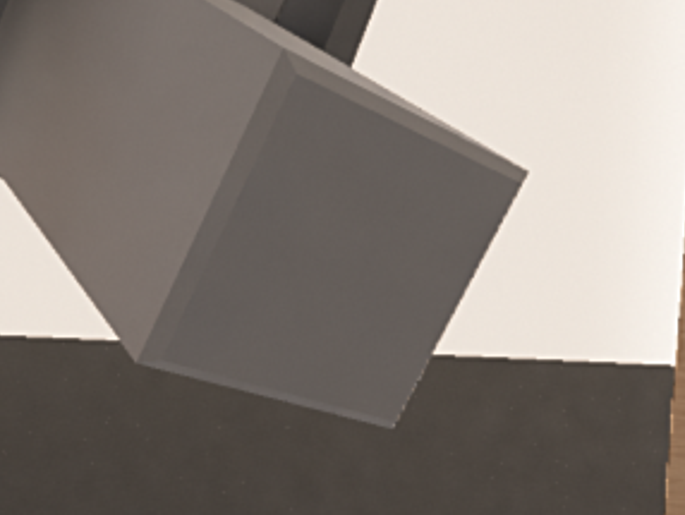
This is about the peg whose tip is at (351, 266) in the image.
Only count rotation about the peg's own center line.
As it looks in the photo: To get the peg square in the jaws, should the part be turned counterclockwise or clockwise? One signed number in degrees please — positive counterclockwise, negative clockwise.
-20
